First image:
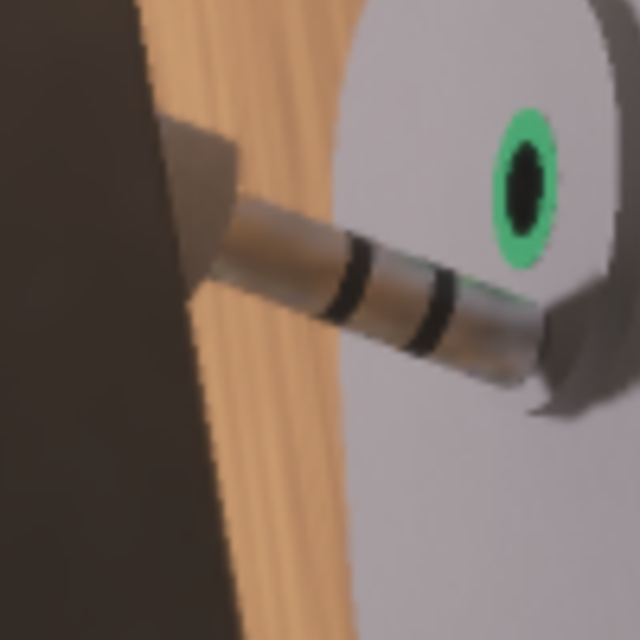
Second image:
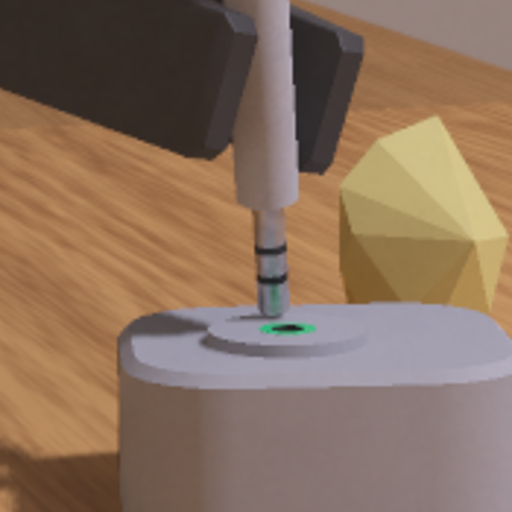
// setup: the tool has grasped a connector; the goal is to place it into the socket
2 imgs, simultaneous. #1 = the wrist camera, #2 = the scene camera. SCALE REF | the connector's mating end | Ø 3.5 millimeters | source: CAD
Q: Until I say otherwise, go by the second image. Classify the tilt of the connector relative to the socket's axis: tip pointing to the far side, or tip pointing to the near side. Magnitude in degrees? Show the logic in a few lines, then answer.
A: If it were straight, the connector would be seen about 79° from end-on
It's seen about 63° from end-on
Its rear end leans 79 - 63 = 16° to the near side, so its tip points to the far side
So: 16 degrees to the far side
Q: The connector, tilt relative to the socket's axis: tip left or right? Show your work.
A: Tip at [274, 312]
30 mm back along its center line: [259, 58]
If it were straight, that would be at [273, 39]
The difference has a component of 13.5 px left
At about 9.4 px/mm, that's 13.5 / 9.4 = 1.4 mm
Its rear end leans asin(1.4 / 30) = 3° that way, so its tip points right
So: Right
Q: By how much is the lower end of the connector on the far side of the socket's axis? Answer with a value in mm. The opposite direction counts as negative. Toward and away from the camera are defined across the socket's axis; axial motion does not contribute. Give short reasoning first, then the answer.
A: The second image: tip at [274, 312], socket at [287, 328]
The first image: tip at [534, 351], socket at [525, 188]
Let g be the gap along the axis, d the offset away from the second image's camera, and s the offset to the right in the second image
s ≈ -1.5 mm
In the second image it looks 1.8 mm out along the axis: 0.98 g + 0.2 d = 1.8
In the first image it looks 6.0 mm across the axis (down is positive): 0.97 d + 0.24 s = 6.0
Solving: g = 0.5 mm, d = 6.6 mm
So: +6.6
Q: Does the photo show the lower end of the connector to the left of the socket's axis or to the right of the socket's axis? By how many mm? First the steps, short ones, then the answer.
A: Tip at [274, 312], socket at [287, 328]
Gap along the axis ≈ 0.5 mm
Pushed straight in, it lands at [274, 316]
Its miss has a component of 13.4 px left
Scale that way ≈ 9.19 px/mm
Offset = 13.4 / 9.19 = 1.5 mm
So: 1.5 mm left
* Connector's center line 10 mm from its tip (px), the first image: [296, 261]
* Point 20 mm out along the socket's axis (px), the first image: [24, 153]
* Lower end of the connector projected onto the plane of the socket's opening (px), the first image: [546, 351]
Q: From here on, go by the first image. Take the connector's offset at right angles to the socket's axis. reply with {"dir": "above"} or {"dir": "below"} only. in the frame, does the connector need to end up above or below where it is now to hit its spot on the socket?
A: {"dir": "above"}
